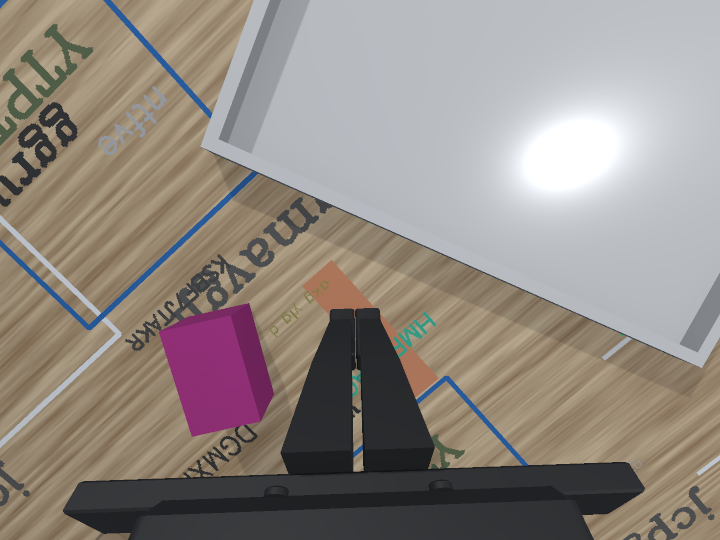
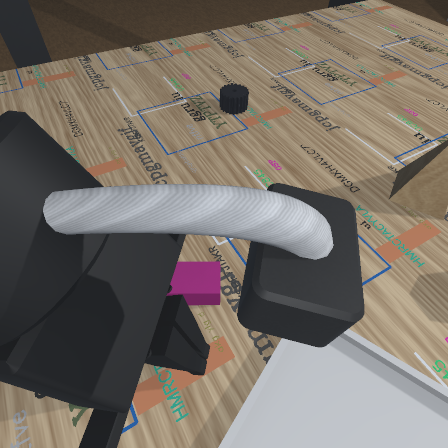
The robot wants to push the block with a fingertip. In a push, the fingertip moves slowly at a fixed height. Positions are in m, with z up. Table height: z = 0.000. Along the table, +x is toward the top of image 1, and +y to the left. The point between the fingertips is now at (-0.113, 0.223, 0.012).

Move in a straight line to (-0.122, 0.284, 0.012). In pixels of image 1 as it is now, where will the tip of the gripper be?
(196, 339)

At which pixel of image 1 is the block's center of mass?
(222, 365)

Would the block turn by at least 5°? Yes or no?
Yes

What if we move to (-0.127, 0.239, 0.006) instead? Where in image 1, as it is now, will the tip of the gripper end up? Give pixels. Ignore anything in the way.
(315, 344)

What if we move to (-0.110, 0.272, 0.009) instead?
(227, 306)

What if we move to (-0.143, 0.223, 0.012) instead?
(355, 389)

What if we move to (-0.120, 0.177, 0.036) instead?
(500, 357)
